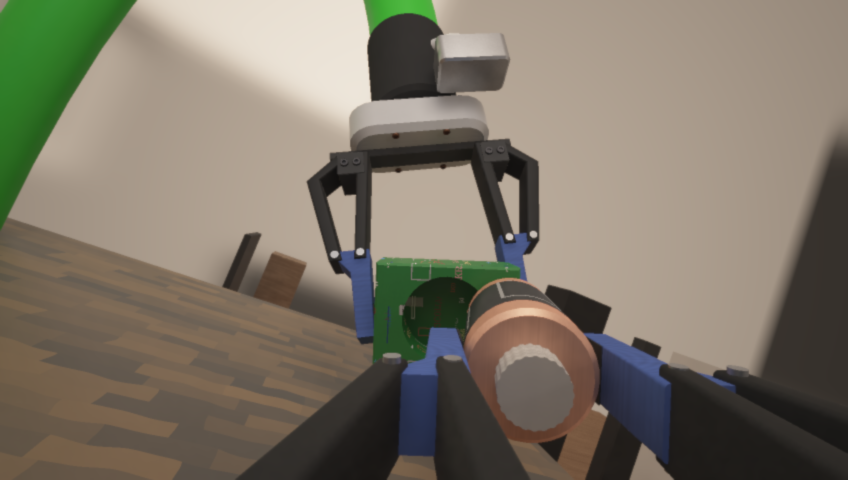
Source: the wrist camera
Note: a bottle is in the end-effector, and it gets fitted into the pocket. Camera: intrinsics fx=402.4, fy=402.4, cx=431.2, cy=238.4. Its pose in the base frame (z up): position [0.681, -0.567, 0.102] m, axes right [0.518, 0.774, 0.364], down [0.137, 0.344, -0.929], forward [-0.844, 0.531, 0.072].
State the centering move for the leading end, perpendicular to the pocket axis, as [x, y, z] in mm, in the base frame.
[-16.2, -24.8, -12.8]
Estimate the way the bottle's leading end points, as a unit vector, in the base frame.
[-0.78, 0.61, 0.14]
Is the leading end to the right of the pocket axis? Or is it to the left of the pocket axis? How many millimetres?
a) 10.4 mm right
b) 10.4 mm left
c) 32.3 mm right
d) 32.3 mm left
c
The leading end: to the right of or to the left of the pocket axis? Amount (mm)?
32.3 mm right
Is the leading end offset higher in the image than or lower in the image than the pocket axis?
Higher
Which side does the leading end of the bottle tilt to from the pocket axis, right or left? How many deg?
7 deg right
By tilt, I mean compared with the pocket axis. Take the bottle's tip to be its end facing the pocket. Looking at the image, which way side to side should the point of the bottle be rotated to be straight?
Left
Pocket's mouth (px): (445, 320)
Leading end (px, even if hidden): (509, 319)
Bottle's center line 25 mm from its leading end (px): (513, 332)
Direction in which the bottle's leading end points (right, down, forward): [0.11, -0.03, 0.99]
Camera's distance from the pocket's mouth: 21.3 cm
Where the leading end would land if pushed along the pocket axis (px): (507, 318)
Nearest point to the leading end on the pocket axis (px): (446, 322)
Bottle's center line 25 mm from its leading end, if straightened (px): (521, 332)
